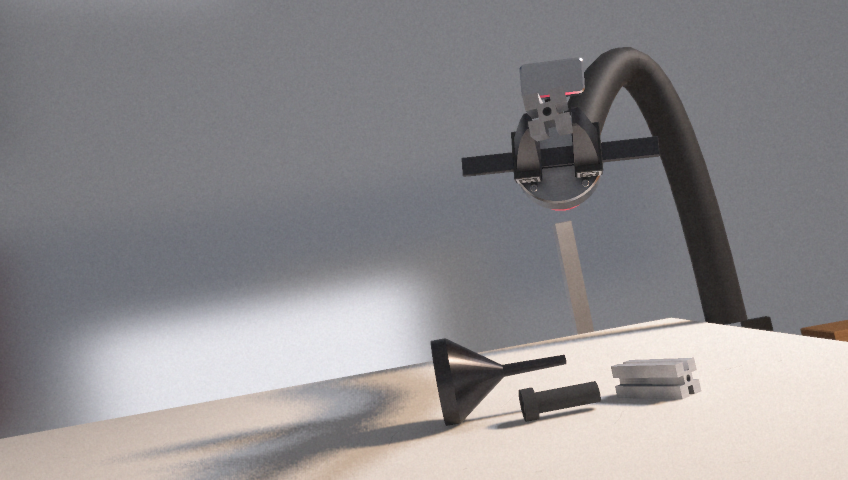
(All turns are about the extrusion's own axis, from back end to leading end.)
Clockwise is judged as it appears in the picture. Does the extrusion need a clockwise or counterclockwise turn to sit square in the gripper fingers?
Clockwise
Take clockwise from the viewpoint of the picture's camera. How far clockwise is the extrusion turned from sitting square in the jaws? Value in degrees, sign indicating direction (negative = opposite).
-7
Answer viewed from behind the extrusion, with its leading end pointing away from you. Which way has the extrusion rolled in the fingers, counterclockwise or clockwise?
Clockwise
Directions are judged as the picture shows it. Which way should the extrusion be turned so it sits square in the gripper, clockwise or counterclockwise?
Clockwise
